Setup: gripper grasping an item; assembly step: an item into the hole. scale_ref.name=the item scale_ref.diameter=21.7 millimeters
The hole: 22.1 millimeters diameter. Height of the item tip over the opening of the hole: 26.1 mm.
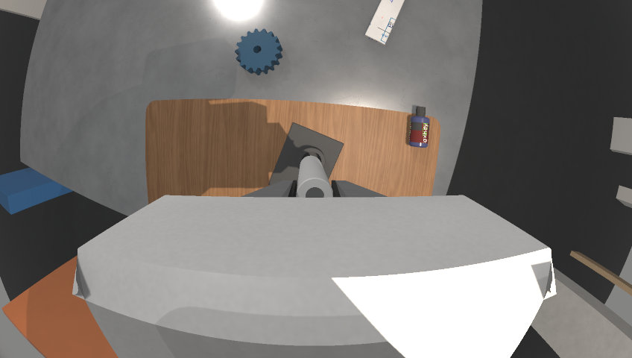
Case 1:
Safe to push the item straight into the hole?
No. Swing the item's tail end 2° left, pivoting on its tip. Move the item 1.1 mm up in the image. Then guide it straight in.
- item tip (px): [310, 166]
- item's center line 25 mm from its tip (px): [311, 170]
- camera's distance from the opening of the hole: 27.5 cm
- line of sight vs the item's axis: 9°
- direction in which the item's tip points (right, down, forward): [-0.04, -0.20, 0.98]
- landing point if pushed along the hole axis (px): [311, 162]
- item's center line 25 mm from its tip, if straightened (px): [310, 170]
